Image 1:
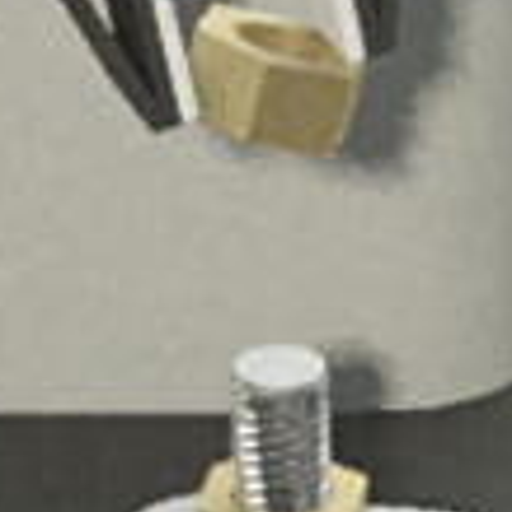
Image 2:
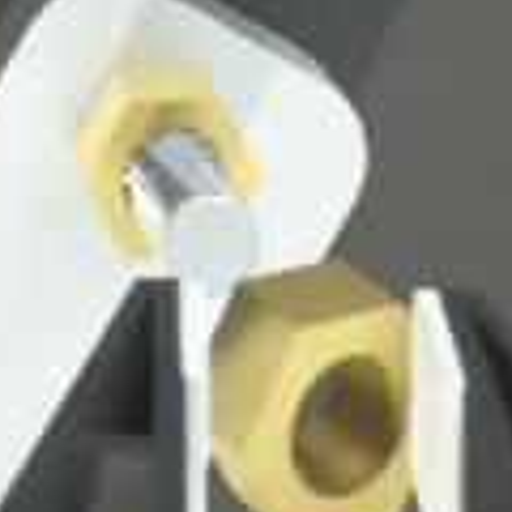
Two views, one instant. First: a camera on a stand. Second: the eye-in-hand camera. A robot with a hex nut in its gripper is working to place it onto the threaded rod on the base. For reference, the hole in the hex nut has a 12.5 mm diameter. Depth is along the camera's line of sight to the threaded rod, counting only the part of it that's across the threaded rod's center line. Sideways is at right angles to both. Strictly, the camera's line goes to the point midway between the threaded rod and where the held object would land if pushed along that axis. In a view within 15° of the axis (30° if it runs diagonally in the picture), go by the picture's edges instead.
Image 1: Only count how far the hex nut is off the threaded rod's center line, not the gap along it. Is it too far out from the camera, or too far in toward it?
Too far out from the camera, 3 mm.
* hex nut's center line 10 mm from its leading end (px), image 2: (347, 424)
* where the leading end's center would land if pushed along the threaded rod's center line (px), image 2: (204, 219)
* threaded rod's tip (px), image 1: (279, 365)
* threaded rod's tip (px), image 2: (209, 248)
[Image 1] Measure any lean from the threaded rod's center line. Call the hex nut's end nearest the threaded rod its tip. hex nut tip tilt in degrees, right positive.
-17
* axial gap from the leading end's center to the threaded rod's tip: 31 mm
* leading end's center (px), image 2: (283, 370)
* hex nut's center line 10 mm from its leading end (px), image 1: (283, 43)
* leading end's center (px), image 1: (260, 122)
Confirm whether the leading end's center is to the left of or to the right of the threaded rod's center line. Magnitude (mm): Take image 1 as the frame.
2 mm left
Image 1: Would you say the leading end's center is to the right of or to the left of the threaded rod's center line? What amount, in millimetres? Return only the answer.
2 mm left
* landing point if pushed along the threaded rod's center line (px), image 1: (265, 355)
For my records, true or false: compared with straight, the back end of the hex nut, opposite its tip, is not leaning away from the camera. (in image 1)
False
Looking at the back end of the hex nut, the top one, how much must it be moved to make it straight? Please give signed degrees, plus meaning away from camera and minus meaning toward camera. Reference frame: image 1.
-7°
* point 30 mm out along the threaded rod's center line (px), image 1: (274, 139)
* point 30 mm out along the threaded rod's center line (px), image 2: (286, 399)
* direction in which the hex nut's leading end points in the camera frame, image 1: [-0.29, 0.86, 0.41]
